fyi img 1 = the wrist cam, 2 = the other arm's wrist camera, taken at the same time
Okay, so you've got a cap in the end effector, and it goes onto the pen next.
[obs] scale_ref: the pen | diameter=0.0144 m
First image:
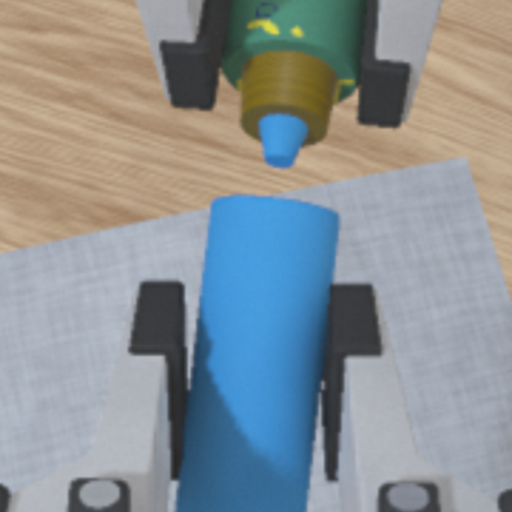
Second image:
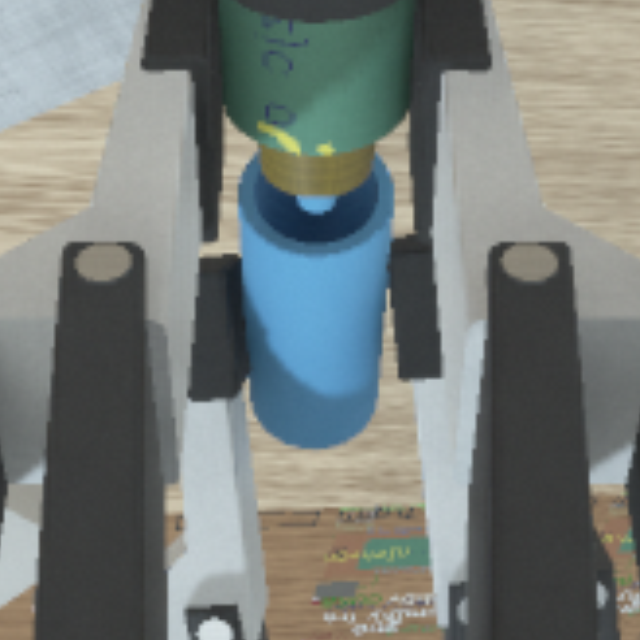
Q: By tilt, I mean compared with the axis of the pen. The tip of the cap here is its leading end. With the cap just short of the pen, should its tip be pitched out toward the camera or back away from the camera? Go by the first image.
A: Back away from the camera
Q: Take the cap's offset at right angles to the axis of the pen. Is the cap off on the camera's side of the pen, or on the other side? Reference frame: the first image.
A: the other side
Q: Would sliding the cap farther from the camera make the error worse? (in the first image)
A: Yes
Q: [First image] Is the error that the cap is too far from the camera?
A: Yes
